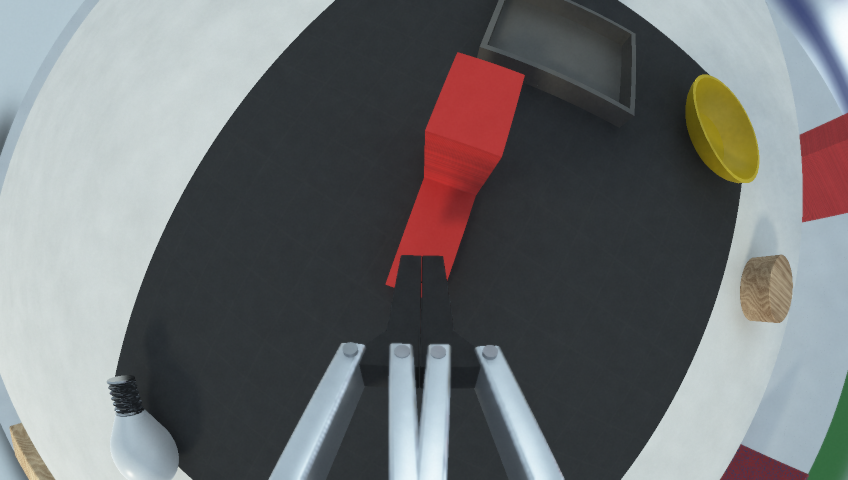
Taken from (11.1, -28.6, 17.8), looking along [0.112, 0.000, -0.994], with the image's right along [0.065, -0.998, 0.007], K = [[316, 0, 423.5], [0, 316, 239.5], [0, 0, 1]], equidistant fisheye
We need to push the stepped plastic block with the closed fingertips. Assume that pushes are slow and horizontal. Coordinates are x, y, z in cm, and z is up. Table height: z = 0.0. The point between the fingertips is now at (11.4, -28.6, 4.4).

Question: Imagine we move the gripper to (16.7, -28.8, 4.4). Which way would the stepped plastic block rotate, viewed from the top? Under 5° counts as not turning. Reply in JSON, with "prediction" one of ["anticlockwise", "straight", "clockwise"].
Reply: {"prediction": "clockwise"}

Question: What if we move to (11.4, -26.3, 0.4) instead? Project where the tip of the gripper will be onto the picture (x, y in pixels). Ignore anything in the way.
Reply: (380, 266)

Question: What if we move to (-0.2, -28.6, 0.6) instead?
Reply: (409, 457)

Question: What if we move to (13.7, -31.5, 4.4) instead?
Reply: (491, 218)

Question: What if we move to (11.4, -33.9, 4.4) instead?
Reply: (542, 274)

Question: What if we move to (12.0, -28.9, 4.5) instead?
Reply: (431, 254)
